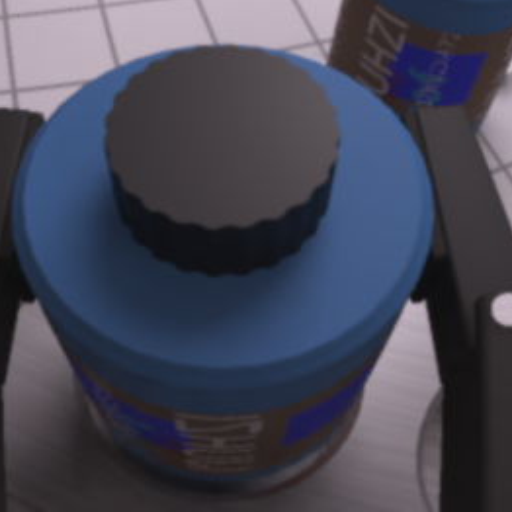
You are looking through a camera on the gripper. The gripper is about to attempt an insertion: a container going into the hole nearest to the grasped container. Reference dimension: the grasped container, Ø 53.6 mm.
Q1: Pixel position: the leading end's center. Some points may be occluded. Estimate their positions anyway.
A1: x=223, y=358

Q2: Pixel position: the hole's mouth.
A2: x=220, y=369

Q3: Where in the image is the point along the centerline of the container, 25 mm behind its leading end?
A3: x=223, y=312

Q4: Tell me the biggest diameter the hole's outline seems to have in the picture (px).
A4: 273 px

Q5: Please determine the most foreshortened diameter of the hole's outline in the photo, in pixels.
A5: 233 px

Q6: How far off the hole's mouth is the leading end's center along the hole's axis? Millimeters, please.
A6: 8.2 mm

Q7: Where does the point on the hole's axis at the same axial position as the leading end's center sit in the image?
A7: x=223, y=357

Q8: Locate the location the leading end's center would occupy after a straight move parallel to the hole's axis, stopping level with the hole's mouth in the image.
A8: x=220, y=370

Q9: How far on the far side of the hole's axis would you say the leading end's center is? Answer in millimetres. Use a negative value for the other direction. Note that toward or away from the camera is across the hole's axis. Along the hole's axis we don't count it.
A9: -0.2

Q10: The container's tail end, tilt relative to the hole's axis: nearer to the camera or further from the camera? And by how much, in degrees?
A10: Nearer, 1°

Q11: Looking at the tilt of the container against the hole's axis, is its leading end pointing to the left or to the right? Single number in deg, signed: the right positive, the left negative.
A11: 4

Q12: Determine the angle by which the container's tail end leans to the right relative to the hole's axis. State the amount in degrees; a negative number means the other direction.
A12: -4
